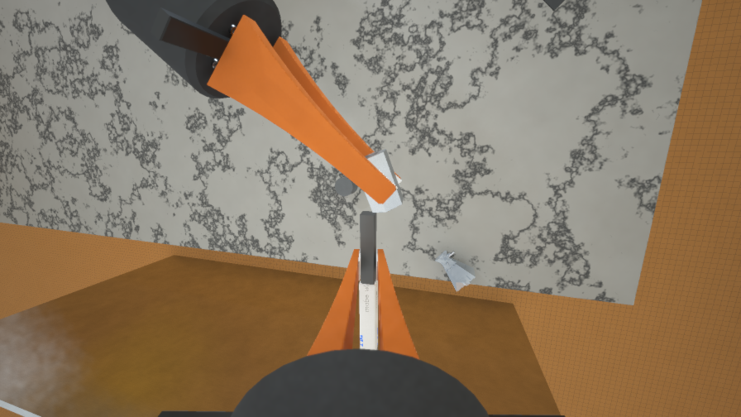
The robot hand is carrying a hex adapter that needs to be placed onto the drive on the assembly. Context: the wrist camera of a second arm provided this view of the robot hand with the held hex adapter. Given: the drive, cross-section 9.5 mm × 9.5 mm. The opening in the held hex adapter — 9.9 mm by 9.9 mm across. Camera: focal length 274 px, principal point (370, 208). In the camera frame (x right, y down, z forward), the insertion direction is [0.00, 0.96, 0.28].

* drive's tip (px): (368, 213)
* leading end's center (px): (388, 205)
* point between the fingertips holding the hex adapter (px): (392, 191)
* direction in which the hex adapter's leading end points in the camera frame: [0.35, 0.89, 0.28]
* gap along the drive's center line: 5.6 mm
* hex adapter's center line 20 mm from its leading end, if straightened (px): (389, 174)
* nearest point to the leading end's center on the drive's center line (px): (368, 205)
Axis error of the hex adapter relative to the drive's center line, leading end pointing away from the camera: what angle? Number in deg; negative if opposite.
+2
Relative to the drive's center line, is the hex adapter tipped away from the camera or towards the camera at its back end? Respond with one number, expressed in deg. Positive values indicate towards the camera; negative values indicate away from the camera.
+2
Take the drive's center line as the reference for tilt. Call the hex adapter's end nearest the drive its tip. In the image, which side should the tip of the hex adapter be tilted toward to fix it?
Left
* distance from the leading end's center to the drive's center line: 13.2 mm
